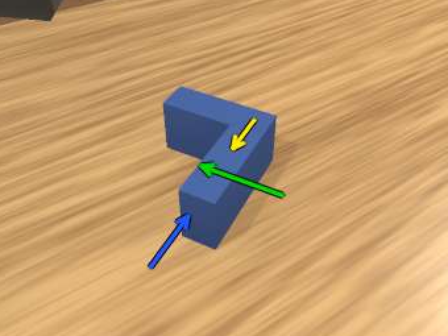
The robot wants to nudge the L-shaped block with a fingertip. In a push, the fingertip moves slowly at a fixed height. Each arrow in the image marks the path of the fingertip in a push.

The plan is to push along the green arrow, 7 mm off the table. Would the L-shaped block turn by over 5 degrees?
Yes
